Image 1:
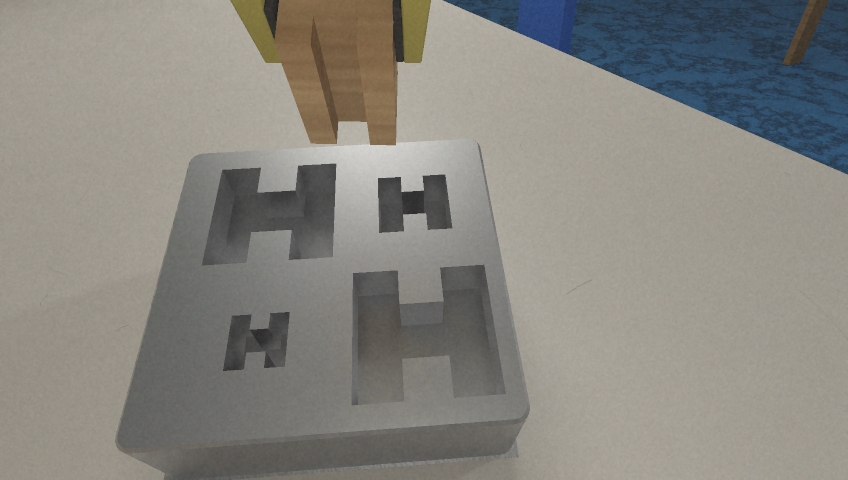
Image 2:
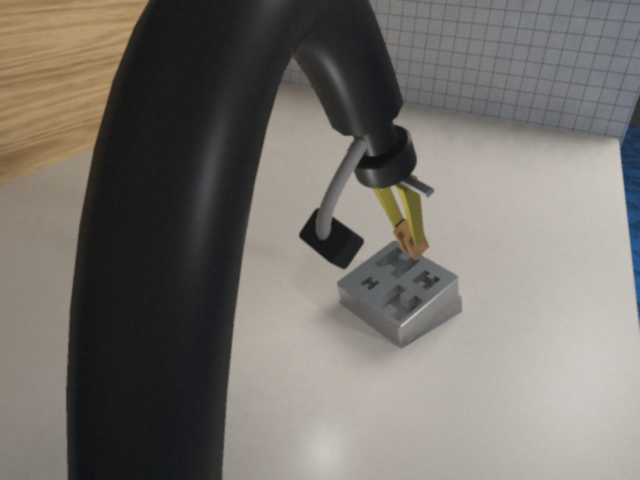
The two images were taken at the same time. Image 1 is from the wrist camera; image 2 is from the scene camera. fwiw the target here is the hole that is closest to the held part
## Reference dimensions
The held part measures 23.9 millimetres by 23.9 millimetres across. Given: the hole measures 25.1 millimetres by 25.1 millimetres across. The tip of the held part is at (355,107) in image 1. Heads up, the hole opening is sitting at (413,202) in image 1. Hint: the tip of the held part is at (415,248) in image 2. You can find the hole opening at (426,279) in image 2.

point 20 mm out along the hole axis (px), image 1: (412,162)
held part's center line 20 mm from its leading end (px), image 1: (348,63)
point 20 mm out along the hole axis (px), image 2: (425,268)
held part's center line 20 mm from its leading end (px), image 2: (411,239)
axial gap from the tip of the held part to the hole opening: 42.6 mm
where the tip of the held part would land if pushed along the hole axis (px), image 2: (417,273)
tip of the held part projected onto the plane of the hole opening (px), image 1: (369,202)

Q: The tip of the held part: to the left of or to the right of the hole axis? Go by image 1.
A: left

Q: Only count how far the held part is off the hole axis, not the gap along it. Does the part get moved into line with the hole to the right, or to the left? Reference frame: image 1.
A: right

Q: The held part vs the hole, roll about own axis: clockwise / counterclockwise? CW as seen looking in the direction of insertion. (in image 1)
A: clockwise

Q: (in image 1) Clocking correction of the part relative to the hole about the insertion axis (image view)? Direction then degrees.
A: CCW 4 deg

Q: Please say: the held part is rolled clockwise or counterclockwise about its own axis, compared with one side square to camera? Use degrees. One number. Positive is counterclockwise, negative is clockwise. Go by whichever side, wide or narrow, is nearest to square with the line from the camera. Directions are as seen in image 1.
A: -11

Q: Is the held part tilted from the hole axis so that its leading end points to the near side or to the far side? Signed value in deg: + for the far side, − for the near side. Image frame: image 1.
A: +18

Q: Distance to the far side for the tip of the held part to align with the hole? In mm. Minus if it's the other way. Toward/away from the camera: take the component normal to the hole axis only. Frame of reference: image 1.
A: -1.9
